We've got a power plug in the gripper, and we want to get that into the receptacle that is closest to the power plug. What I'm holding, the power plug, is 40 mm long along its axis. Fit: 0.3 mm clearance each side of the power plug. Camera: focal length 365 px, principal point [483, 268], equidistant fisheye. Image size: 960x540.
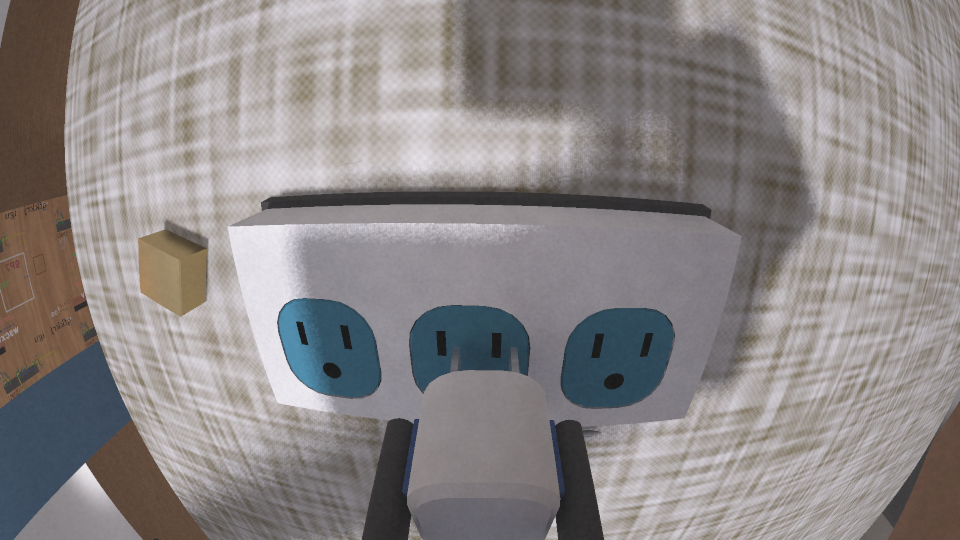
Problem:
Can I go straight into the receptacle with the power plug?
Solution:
Not yet. Swing the power plug's back end 3 deg left and 7 deg closer to the camera, pivoting on its tip. Move the power plug 4 mm left and 1 mm closer to the camera. Then slide it straight in.
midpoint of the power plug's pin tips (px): [484, 371]
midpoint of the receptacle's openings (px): [469, 362]
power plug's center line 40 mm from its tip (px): [483, 534]
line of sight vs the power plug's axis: 45 deg
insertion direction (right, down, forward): [0.04, -0.37, 0.93]
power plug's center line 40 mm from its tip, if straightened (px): [474, 522]
